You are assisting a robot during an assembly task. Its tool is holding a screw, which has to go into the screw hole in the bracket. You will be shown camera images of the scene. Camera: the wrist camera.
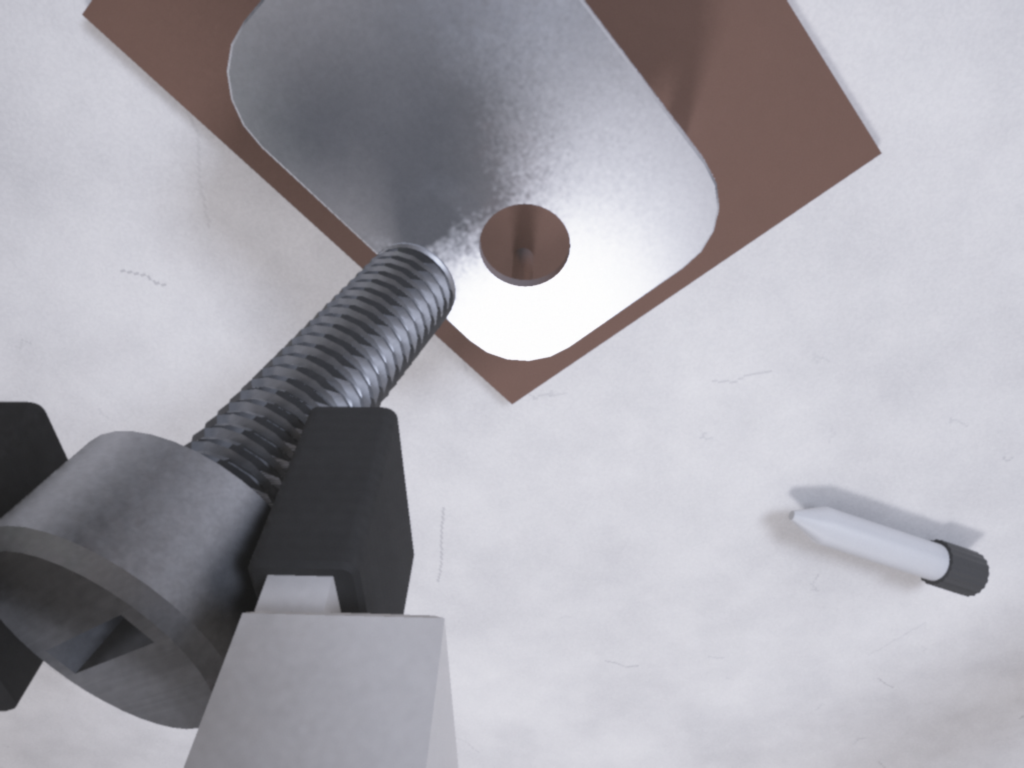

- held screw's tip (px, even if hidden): [415, 282]
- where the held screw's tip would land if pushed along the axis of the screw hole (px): [424, 252]
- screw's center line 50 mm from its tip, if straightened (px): [359, 488]
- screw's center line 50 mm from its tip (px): [242, 480]
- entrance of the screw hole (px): [524, 247]
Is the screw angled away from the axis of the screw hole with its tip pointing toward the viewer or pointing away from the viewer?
toward
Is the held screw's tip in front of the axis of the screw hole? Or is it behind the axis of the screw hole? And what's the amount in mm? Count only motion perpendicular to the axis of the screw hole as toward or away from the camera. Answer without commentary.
behind, 4.5 mm
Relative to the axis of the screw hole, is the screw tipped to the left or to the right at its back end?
left
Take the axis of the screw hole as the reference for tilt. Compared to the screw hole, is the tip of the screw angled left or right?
Right.
